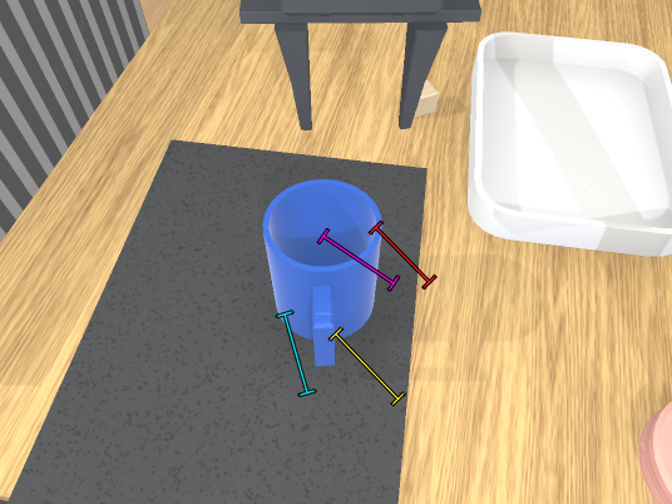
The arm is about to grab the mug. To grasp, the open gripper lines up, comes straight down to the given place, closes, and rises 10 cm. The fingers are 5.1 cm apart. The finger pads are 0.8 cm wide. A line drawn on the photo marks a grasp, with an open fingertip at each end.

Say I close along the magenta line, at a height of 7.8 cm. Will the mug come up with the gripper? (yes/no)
yes
